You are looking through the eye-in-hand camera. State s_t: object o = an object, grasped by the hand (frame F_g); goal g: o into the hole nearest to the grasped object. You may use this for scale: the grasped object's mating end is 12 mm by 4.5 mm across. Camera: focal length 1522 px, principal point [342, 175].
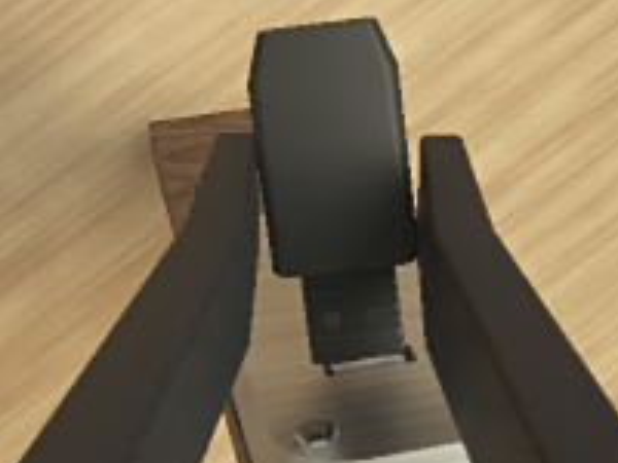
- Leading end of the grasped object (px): [358, 354]
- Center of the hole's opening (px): [368, 359]
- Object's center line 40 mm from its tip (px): [319, 46]
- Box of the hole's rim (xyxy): [319, 343, 418, 377]
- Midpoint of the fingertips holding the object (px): [338, 194]
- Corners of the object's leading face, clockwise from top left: [313, 354], [405, 343], [405, 354], [311, 365]
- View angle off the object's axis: 72°
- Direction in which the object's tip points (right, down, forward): [0.12, 0.97, 0.20]
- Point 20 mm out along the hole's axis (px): [359, 223]
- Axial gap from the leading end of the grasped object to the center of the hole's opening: 2.7 mm
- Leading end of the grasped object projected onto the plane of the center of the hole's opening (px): [360, 372]
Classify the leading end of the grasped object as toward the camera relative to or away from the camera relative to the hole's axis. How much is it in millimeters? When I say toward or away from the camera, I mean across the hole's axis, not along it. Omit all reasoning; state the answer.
Toward, 2.9 mm
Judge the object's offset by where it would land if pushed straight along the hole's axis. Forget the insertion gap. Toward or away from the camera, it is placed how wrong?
Too much toward the camera
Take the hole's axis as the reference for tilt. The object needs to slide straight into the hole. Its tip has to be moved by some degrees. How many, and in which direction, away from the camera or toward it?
13 degrees, away from the camera.
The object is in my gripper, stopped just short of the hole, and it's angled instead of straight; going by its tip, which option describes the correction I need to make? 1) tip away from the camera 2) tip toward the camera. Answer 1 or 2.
1
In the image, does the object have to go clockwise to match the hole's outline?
No.
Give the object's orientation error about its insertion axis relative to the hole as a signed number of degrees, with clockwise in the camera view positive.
13°
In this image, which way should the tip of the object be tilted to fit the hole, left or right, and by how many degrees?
Left, 3 degrees
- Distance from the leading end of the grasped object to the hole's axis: 3.1 mm
